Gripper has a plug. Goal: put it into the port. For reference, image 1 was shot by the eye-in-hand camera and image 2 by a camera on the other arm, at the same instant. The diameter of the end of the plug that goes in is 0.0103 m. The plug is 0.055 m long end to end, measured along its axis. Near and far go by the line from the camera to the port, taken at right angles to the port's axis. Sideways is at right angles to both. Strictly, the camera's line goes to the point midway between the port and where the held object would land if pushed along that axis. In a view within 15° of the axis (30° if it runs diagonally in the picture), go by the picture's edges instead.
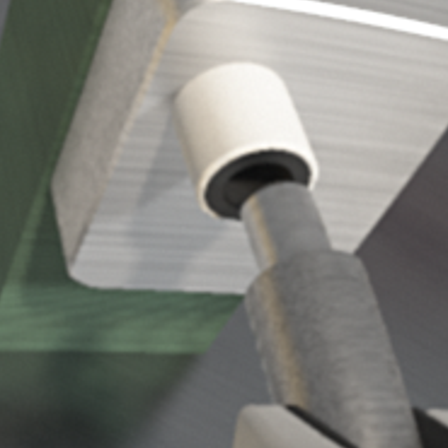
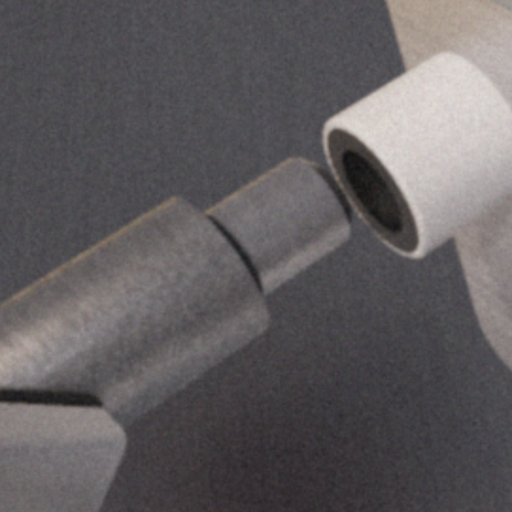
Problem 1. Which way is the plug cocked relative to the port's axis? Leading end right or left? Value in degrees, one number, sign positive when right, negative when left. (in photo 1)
-1
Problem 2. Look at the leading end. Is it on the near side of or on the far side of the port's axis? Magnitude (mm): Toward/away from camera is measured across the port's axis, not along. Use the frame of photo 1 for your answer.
2.5 mm to the near side
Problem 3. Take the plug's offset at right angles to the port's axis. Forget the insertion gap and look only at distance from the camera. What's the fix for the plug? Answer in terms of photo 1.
Move it away from the camera.
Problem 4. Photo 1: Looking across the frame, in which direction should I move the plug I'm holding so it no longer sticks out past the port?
To the left.
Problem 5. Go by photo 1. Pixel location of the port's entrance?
(258, 186)
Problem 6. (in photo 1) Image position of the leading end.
(274, 198)
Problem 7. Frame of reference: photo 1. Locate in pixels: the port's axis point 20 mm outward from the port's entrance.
(297, 309)
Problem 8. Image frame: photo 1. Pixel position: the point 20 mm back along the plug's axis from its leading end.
(318, 327)
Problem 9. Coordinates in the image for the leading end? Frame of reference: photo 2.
(330, 191)
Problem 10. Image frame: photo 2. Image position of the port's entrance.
(372, 191)
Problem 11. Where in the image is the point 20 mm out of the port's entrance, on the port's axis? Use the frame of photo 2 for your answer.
(214, 292)
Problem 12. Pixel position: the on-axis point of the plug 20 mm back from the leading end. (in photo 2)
(168, 297)
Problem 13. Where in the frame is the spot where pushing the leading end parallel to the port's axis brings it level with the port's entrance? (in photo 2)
(364, 169)
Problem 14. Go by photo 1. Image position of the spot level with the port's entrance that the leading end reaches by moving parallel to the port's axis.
(265, 172)
